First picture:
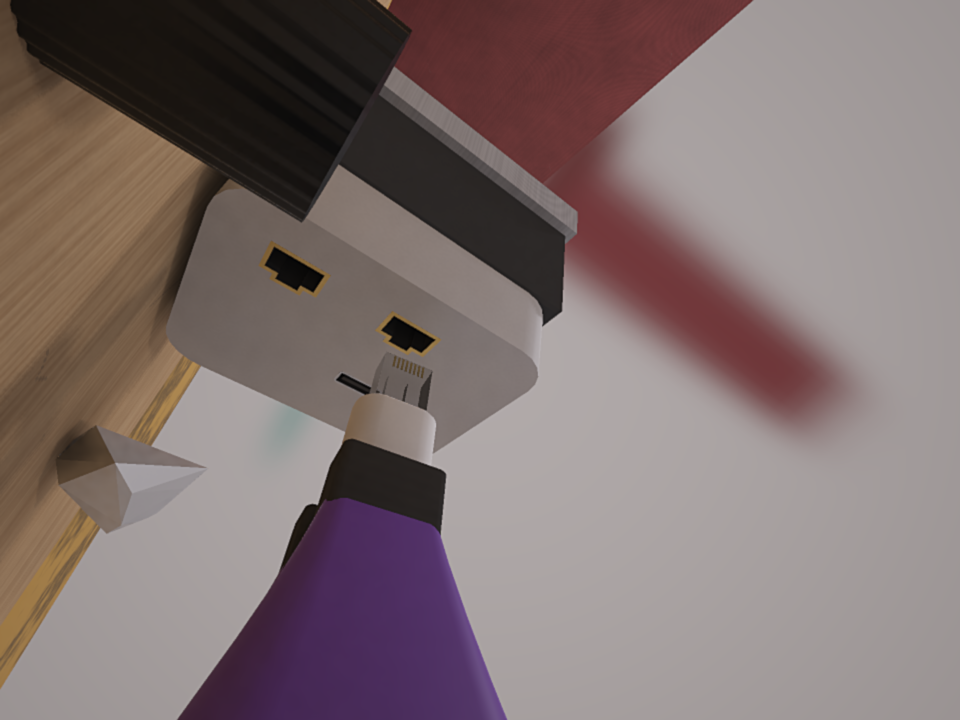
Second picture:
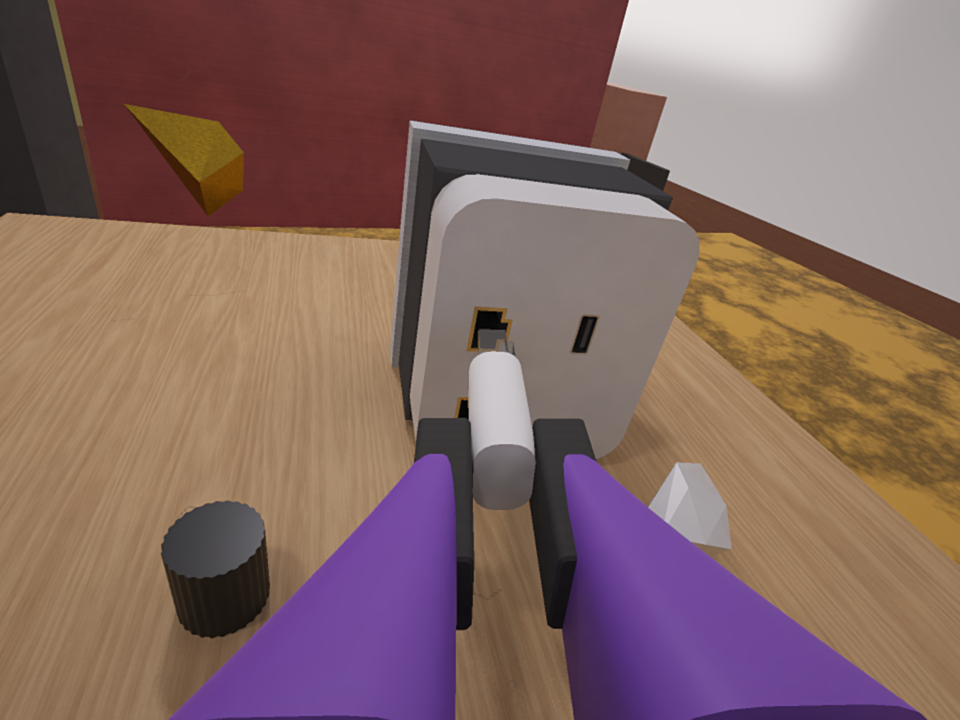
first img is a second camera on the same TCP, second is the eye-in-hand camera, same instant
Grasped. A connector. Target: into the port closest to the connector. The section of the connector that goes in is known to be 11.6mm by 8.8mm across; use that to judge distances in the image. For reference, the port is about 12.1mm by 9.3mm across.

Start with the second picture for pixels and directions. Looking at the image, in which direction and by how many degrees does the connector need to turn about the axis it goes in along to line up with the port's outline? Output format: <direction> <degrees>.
clockwise 7.8
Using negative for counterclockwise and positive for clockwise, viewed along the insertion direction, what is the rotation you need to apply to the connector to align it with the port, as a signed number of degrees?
+7.8°
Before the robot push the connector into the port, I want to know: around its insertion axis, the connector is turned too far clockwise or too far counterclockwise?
Too far counterclockwise
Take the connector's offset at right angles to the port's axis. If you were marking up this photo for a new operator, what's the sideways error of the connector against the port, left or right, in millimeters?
Left, 1 mm
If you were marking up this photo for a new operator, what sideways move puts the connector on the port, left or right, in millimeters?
Right, 1 mm
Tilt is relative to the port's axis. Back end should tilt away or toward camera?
away
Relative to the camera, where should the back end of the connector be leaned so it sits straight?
Away from the camera
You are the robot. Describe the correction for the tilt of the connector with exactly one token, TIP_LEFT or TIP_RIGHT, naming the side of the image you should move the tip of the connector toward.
TIP_LEFT
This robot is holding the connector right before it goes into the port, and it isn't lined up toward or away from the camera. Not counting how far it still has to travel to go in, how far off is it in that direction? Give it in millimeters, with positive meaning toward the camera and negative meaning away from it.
+2 mm
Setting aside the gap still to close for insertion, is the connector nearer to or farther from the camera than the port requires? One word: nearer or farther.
nearer
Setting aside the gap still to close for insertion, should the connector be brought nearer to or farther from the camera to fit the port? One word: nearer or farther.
farther
